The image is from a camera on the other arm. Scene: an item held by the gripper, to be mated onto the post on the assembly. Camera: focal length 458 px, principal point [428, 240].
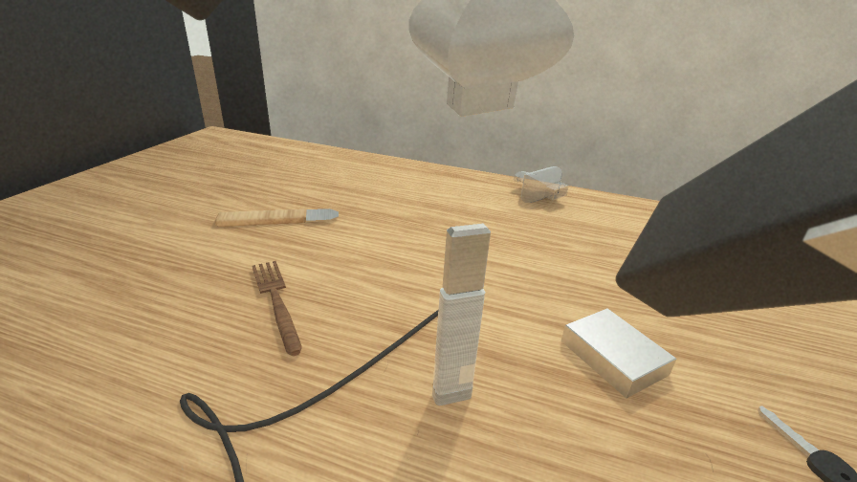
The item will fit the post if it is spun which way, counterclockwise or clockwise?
clockwise

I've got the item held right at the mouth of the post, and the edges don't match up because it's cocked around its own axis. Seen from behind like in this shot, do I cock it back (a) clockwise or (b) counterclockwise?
a

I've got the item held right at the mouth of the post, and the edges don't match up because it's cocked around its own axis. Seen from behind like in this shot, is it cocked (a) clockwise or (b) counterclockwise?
b

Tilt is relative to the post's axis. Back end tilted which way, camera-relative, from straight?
Toward the camera.

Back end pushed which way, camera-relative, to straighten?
Away from the camera.

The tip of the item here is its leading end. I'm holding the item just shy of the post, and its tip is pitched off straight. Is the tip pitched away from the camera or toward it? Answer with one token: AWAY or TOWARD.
AWAY

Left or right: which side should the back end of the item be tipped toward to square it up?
Left

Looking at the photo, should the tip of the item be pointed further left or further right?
It should be pointed further right.

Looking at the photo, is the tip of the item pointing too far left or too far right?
It's pointing too far left.

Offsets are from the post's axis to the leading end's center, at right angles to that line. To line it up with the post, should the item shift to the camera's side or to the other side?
the other side

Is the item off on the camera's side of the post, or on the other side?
the camera's side

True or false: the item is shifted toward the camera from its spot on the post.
True
